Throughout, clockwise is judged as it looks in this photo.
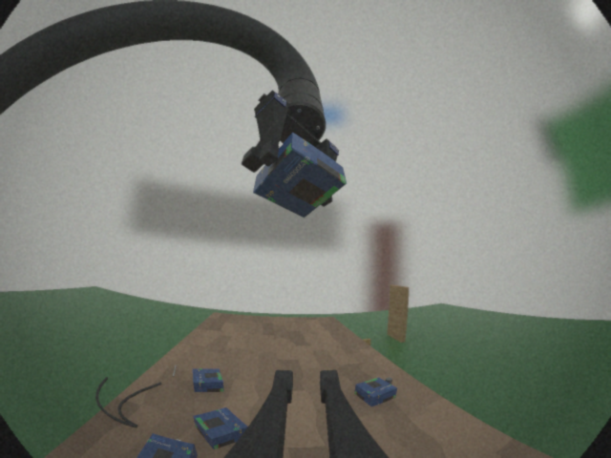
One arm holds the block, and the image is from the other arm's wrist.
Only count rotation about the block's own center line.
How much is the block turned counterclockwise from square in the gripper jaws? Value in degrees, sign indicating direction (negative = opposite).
8
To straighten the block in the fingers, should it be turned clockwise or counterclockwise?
Clockwise
